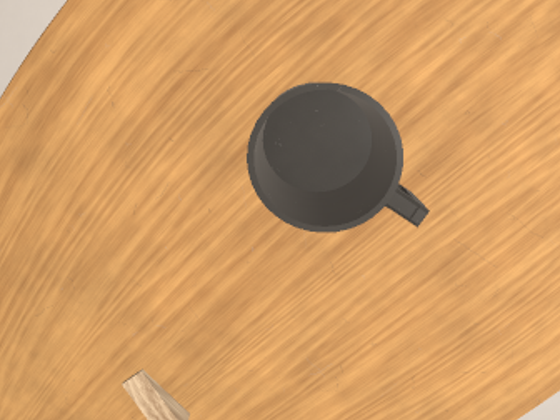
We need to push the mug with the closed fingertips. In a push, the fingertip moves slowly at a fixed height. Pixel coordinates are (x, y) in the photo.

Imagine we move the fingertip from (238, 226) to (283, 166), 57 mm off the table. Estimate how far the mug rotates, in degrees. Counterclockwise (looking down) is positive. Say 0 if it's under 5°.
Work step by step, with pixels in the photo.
In the photo, it goes mostly up.
The center of mass is at (329, 152). Projected to the push's height, it's at (332, 159).
The push's line passes left of the center of mass.
Pushing up, left of the center of mass, turns it clockwise.
Answer: -18
